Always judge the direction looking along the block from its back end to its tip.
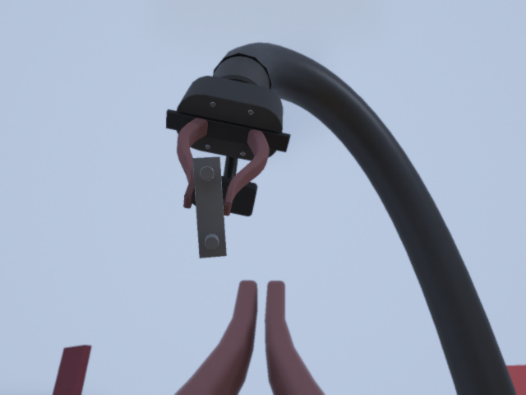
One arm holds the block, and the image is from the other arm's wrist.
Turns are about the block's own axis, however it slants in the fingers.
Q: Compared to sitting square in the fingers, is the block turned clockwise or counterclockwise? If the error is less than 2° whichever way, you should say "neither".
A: clockwise
